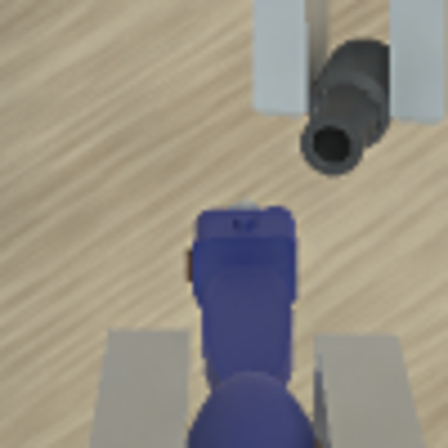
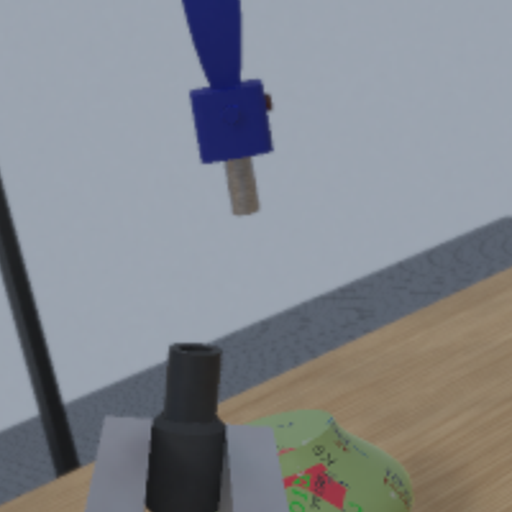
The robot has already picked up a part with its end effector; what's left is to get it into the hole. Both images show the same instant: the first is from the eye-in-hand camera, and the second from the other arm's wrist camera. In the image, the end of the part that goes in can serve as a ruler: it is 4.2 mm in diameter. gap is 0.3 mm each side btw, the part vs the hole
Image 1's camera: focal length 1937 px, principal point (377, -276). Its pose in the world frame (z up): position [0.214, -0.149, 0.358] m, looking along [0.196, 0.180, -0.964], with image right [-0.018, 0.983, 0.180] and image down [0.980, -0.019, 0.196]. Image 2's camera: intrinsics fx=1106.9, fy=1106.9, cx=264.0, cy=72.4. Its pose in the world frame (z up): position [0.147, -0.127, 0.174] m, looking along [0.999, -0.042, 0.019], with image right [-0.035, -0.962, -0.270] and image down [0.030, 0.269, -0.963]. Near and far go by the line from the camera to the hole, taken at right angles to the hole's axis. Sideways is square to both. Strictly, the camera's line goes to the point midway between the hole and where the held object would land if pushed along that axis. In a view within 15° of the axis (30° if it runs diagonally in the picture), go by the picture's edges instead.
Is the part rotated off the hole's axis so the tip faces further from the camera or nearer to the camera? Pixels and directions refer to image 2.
further
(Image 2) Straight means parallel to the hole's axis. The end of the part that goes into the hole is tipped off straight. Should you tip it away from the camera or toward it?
toward
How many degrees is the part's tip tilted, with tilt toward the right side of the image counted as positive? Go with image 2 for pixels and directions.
14°
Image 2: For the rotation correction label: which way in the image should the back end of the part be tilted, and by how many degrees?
Right, 14°
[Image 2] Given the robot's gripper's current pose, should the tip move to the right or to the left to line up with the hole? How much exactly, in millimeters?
left, 5.7 mm
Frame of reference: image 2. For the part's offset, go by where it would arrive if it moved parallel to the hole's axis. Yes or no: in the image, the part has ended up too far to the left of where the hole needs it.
No
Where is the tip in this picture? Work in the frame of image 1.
(244, 217)
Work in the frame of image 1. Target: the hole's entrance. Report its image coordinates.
(331, 146)
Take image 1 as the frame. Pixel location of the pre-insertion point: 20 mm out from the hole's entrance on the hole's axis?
(295, 219)
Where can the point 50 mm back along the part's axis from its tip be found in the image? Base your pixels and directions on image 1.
(249, 392)
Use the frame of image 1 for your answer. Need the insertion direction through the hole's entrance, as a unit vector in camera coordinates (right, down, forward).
[0.18, -0.20, 0.96]
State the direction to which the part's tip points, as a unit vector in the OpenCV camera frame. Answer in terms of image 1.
[-0.08, -0.05, 1.00]
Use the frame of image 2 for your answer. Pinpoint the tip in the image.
(246, 211)
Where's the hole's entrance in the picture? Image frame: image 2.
(195, 348)
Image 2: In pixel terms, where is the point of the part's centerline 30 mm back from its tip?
(212, 11)
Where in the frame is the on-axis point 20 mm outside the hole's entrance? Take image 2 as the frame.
(207, 212)
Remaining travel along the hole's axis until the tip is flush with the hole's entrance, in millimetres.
20.6 mm
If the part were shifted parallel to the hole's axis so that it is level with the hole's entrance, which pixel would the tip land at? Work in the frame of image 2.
(234, 351)
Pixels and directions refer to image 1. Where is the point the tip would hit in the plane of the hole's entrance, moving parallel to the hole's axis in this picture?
(285, 142)
